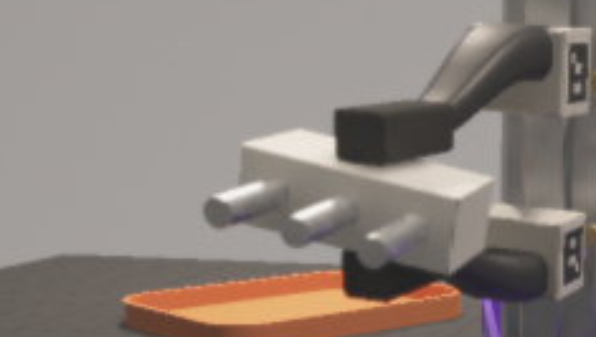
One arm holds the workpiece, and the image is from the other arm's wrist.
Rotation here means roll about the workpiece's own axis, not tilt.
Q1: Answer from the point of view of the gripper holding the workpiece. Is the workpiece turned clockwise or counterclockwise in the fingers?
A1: Counterclockwise
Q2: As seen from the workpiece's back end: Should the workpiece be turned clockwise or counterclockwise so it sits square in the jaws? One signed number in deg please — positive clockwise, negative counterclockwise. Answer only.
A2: 10
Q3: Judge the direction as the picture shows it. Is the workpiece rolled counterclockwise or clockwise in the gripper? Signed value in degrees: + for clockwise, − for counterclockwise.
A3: 10
